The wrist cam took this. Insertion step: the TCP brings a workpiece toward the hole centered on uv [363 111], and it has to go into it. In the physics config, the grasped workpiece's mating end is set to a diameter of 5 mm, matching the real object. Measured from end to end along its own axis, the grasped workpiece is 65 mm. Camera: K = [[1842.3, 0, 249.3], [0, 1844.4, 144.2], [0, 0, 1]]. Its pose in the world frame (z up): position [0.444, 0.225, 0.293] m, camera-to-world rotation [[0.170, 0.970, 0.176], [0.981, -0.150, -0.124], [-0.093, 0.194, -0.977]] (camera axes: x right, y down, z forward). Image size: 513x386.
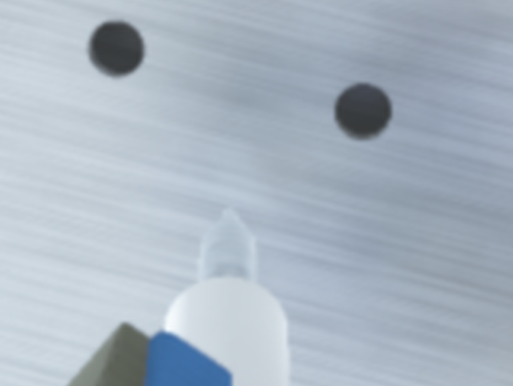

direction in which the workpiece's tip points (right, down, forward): [0.00, -0.40, 0.91]

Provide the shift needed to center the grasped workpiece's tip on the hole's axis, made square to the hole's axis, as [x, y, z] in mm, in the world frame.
[-5.6, 13.2, 0.0]

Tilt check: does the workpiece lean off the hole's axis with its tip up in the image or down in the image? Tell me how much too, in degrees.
up, 13°
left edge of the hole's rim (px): (333, 111)

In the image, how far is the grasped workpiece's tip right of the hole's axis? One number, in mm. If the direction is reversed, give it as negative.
-12

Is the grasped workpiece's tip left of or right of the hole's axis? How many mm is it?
left, 12 mm

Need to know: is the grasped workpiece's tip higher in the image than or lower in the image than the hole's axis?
lower
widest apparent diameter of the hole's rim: 59 px
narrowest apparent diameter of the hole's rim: 57 px

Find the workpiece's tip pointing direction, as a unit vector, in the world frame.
[-0.23, -0.05, -0.97]
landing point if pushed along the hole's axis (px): (240, 186)

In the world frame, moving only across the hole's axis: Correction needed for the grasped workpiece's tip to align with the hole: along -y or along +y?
+y
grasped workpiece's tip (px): (229, 212)

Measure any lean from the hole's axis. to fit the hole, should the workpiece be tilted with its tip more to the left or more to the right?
right

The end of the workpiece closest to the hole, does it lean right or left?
It leans left.

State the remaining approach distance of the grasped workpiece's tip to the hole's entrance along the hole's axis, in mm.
Can't tell exactly when looking along the axis: probably 7 to 26 mm. A side view would help.
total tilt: 14°
